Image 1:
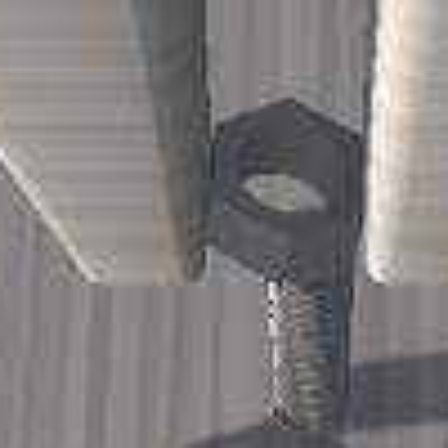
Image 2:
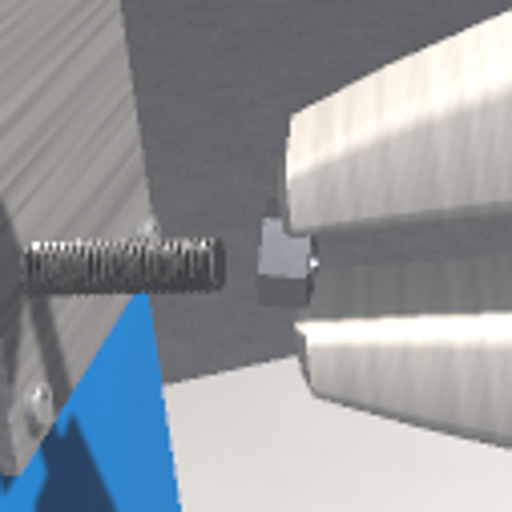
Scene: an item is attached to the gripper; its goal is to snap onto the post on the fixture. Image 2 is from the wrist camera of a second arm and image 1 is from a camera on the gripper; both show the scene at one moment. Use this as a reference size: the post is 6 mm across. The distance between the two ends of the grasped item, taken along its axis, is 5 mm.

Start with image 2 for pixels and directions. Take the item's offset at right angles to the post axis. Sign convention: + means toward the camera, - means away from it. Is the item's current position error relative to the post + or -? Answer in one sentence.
The error is +.

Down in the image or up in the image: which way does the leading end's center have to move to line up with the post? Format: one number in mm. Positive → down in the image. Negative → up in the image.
1.3

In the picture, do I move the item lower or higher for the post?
Move it lower in the picture.

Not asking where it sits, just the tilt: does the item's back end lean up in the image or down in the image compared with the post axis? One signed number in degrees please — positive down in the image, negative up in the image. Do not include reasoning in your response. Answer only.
7

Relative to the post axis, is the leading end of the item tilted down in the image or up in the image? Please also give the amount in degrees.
up, 7°

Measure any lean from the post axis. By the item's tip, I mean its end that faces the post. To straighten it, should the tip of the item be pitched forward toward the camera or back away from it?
The tip should be pitched back away from the camera.

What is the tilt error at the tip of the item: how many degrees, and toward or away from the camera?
6° toward the camera
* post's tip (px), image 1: (311,241)
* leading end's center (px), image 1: (278,218)
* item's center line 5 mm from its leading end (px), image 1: (291,167)
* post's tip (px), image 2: (219,264)
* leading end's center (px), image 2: (263,250)
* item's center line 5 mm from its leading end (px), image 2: (312,255)
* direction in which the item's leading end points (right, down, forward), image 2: [-0.98, -0.09, 0.20]
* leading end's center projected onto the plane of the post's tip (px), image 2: (213,252)
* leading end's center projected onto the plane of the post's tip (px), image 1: (278,264)
